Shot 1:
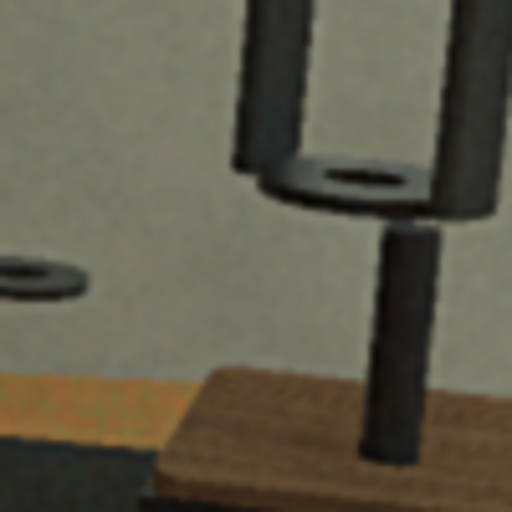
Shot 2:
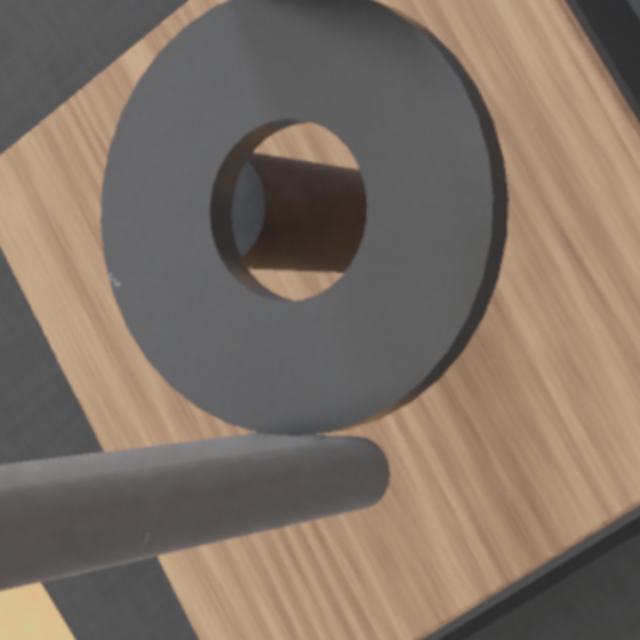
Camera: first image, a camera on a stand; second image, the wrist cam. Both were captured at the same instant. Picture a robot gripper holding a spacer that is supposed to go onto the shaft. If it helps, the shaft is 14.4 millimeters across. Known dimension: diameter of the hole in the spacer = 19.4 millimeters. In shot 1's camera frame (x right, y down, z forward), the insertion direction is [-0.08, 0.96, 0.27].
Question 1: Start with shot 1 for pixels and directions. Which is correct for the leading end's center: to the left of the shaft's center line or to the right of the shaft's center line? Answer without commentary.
Left
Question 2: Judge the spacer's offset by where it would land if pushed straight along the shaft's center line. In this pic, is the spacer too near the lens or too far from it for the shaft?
Too near
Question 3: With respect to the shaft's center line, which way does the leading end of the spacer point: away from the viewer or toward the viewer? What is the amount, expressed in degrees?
0°
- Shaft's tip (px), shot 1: (412,227)
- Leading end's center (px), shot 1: (362,196)
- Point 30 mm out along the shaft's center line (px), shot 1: (426,97)
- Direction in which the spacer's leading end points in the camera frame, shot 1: [-0.08, 0.96, 0.27]
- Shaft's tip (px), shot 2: (212,207)
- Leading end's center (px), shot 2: (307,212)
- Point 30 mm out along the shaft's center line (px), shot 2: (41,189)
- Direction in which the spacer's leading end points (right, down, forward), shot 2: [0.36, 0.00, 0.93]
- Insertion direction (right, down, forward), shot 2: [0.36, 0.00, 0.93]
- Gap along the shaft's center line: 8.8 mm
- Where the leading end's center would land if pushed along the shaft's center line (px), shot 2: (348,216)
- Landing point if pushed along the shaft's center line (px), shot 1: (359,234)
